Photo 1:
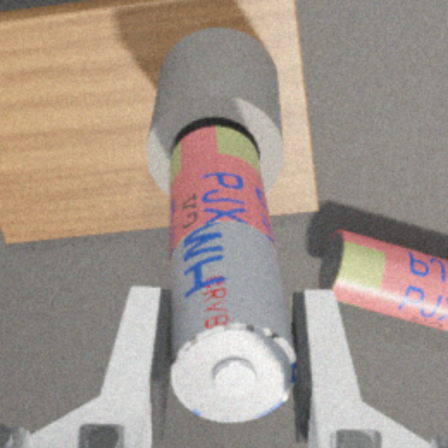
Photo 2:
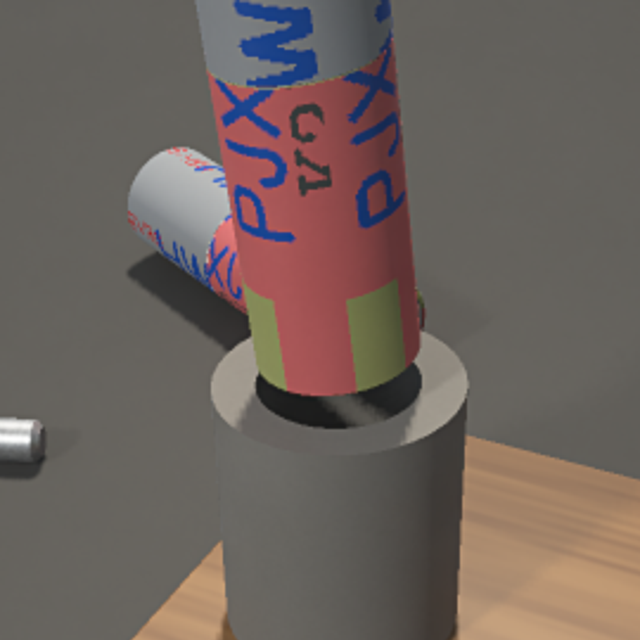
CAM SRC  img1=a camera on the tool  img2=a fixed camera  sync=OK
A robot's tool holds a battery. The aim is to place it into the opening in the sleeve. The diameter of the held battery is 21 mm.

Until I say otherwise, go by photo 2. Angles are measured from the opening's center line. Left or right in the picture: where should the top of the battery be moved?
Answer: Right

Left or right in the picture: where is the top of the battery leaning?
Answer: Left
